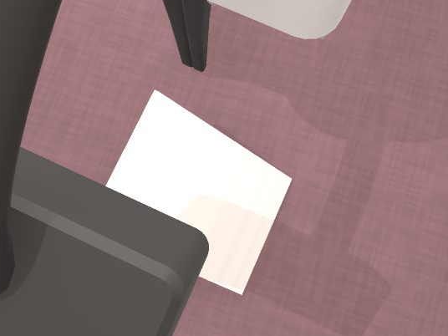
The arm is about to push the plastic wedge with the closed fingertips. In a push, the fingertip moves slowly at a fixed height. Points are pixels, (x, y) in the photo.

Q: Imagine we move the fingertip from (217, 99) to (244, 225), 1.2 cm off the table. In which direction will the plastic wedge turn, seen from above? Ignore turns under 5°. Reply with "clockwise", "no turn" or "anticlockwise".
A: clockwise
